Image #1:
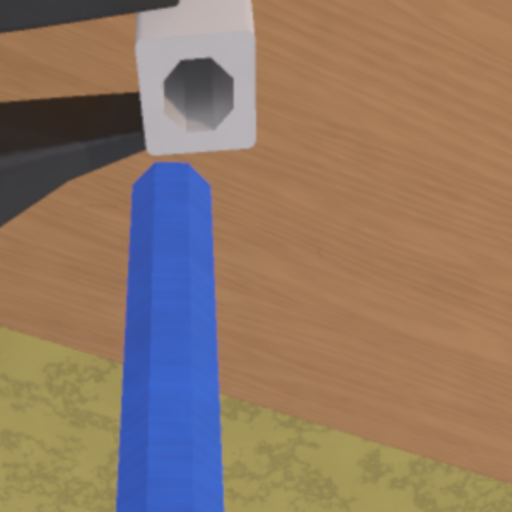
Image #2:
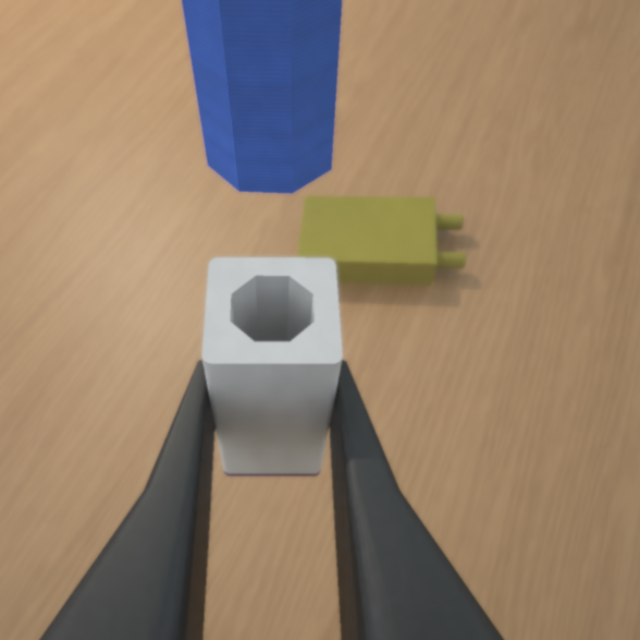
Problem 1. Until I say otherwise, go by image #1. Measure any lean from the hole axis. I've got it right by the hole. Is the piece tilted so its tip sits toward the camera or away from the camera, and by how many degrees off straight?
Tip away from the camera, 2°
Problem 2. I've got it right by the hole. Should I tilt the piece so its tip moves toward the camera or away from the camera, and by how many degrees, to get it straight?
Tip toward the camera, 2°
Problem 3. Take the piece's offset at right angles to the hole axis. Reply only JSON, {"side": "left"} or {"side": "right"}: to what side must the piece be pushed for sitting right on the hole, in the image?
{"side": "right"}
